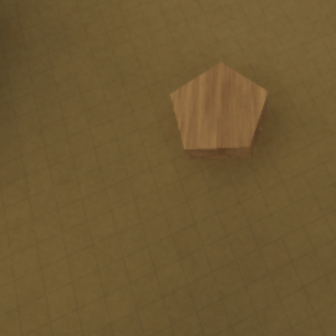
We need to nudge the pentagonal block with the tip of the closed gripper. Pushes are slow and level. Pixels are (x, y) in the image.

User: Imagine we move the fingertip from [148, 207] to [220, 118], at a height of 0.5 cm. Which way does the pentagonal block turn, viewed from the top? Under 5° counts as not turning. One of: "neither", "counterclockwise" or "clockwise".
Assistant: neither
